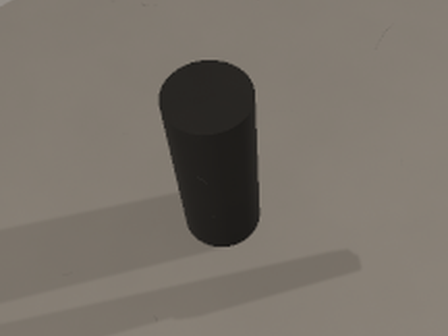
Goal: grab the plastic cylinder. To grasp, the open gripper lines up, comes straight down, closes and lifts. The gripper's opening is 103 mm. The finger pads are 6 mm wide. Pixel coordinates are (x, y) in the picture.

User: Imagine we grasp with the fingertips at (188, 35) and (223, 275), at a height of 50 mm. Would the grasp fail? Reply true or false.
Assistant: false
